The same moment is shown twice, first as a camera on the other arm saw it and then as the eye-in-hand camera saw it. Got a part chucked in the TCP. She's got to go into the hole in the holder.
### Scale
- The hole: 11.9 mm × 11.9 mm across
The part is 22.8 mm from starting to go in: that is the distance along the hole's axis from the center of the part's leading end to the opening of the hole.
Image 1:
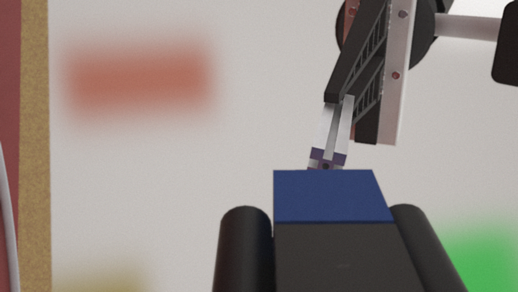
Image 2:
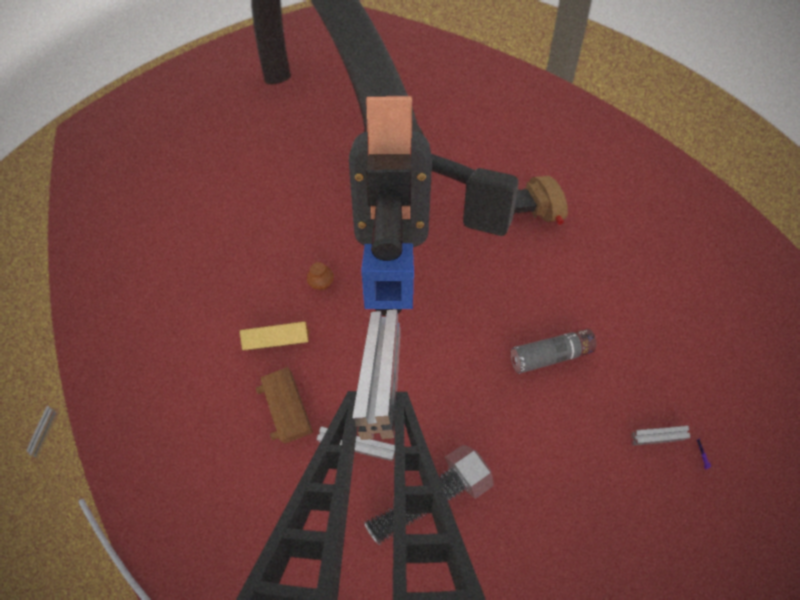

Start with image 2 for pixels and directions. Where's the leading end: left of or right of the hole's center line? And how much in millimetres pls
0 mm
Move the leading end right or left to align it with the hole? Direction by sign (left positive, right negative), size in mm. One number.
0
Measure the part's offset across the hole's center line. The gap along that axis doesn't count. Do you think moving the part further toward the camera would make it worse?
Yes
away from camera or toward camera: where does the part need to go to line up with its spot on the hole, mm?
away from camera, 4 mm
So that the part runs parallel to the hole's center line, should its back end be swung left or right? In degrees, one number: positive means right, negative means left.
+3
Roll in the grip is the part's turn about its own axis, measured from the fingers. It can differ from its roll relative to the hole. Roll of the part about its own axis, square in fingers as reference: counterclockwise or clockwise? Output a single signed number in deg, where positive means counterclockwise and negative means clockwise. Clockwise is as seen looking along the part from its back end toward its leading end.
+9
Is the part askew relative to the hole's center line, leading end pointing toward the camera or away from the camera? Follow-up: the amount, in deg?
away, 12 degrees
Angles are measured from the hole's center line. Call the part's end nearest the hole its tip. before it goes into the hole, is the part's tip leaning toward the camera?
no
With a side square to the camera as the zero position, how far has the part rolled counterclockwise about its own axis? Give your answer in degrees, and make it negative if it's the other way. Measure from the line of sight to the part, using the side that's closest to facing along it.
+16
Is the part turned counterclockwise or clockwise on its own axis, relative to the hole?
counterclockwise
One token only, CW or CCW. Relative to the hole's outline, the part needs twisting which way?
CW
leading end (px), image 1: (325, 166)
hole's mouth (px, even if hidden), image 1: (320, 210)
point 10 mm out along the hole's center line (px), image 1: (316, 189)
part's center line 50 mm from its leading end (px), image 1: (337, 109)
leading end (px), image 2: (386, 321)
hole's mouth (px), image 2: (388, 291)
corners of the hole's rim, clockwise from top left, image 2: (374, 280), (401, 280), (401, 300), (375, 300)
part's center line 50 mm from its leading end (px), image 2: (375, 415)
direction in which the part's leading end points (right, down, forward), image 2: [0.04, -0.50, 0.86]
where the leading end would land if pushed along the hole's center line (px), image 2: (387, 284)
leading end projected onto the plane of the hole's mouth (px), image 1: (336, 210)
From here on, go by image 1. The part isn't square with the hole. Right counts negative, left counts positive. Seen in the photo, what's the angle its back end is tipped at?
-11°
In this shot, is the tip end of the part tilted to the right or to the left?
It's tilted to the left.
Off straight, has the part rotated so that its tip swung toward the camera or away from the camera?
Toward the camera
